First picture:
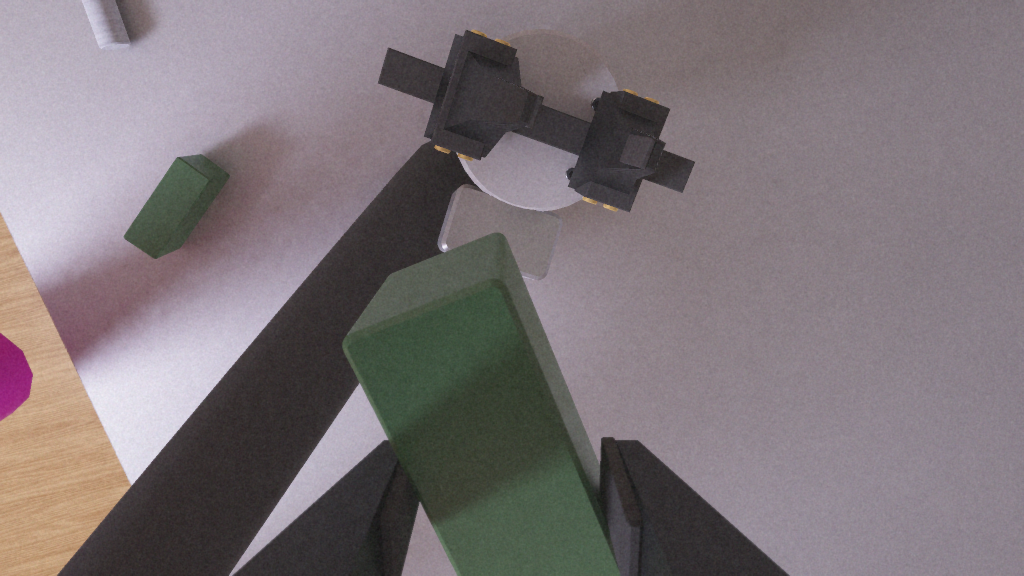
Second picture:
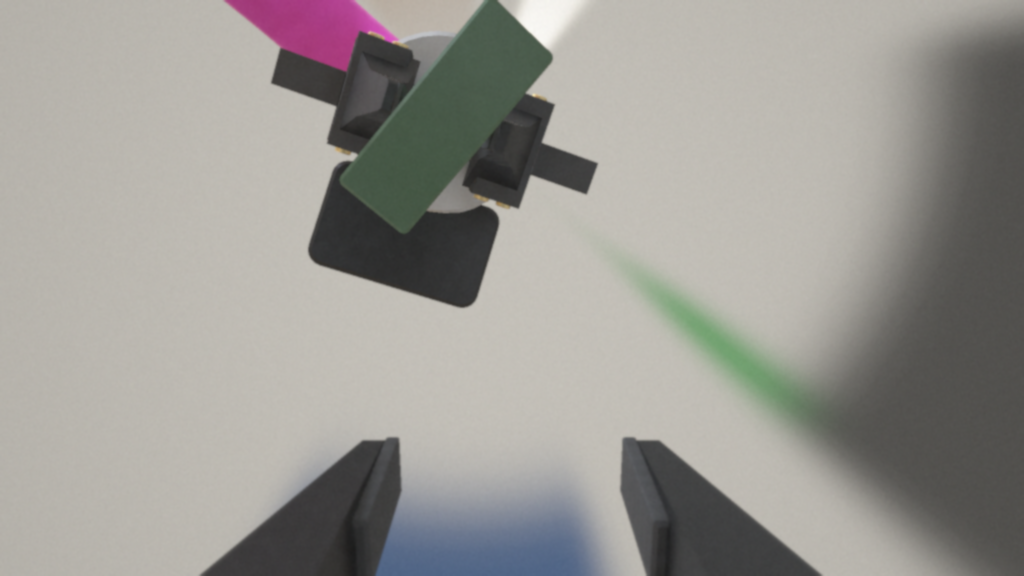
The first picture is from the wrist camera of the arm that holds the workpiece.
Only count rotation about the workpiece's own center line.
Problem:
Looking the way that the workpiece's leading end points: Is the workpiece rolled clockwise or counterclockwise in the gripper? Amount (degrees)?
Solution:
22° counterclockwise

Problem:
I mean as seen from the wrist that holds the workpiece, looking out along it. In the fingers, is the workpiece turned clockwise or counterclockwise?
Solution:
Counterclockwise

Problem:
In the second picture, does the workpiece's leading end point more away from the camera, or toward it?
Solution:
Toward
